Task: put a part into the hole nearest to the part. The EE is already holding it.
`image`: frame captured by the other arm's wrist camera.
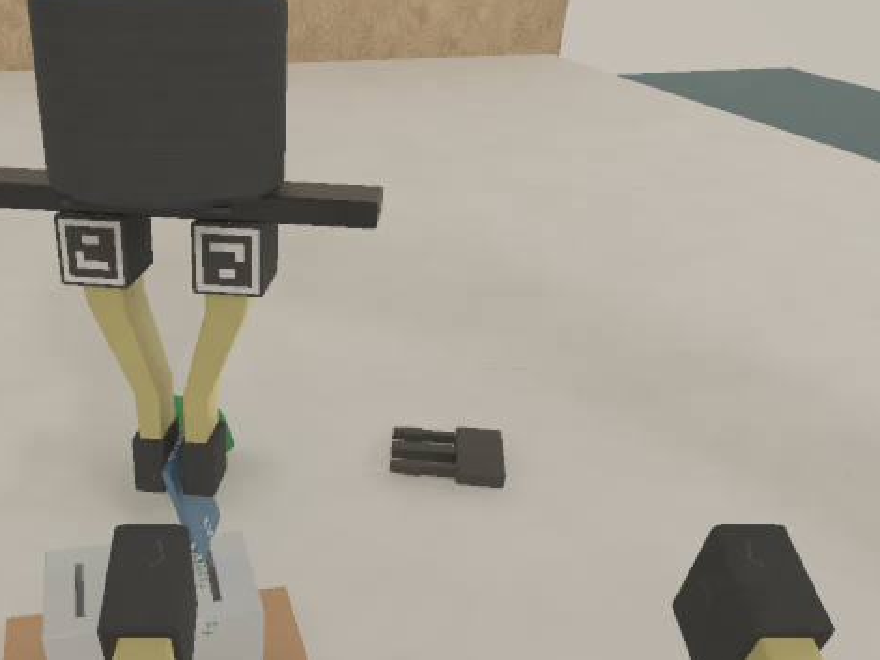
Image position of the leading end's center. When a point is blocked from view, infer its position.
x=209, y=540
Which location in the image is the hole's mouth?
x=212, y=574
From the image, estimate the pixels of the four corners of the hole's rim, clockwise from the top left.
x=203, y=549, x=211, y=548, x=221, y=600, x=213, y=601
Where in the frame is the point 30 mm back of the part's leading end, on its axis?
x=177, y=455
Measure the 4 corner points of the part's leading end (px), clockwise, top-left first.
x=214, y=516, x=220, y=515, x=204, y=565, x=197, y=565
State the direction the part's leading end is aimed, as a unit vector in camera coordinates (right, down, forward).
[0.25, 0.81, 0.53]
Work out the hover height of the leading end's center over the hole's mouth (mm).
10.0 mm
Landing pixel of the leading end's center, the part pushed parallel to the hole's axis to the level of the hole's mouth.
x=210, y=566
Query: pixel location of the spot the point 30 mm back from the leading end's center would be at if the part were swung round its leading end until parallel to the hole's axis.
x=206, y=453
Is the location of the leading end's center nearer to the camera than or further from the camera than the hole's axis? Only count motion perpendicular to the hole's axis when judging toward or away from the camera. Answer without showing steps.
further
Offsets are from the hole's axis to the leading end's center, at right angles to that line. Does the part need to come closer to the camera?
Yes.
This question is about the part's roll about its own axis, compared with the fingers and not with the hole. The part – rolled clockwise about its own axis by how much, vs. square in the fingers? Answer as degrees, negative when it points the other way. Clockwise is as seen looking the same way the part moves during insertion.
-1
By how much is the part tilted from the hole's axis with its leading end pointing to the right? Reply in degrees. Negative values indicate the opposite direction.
15
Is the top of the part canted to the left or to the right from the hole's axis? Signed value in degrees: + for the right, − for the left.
-15
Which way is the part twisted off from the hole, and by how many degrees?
Clockwise, 19°
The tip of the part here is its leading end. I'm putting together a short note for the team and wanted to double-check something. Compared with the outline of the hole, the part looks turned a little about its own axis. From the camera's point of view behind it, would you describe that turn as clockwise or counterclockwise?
Clockwise
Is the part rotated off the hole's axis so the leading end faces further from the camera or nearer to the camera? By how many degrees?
nearer, 3 degrees
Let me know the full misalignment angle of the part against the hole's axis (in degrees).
16 degrees
